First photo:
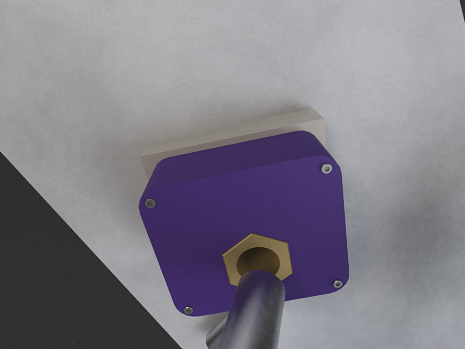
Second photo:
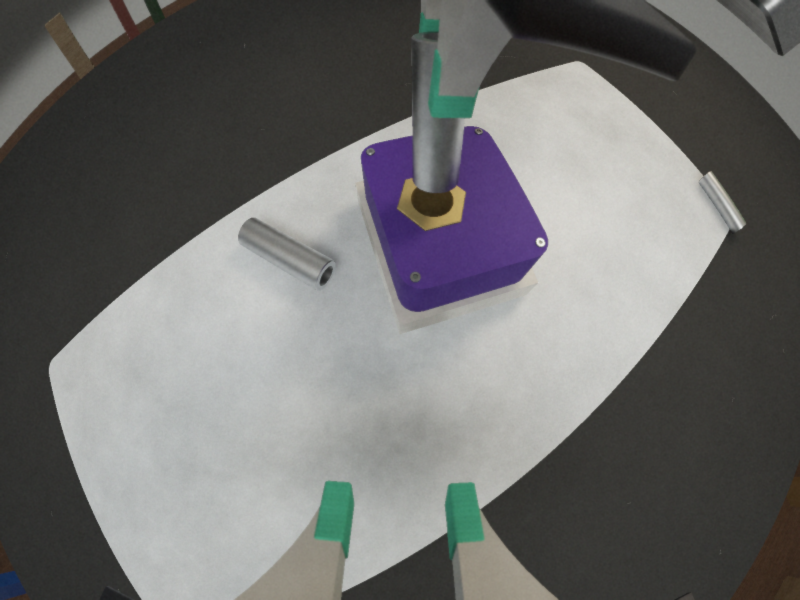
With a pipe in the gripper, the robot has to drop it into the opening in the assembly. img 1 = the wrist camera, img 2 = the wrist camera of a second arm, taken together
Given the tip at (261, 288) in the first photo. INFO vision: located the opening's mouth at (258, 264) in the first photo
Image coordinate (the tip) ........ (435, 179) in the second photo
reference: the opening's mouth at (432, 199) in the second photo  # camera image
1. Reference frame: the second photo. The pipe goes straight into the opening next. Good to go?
No. Tilt the pipe's tail end 5° to the right and 15° toward the viewer, pivoting on its tip. Then push it straight in.
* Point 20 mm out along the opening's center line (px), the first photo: (263, 302)
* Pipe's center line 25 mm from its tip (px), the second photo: (438, 121)
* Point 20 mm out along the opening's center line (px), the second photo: (437, 168)
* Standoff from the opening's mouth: 14 mm
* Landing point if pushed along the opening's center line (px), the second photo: (432, 198)
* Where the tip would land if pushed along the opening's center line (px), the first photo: (258, 264)
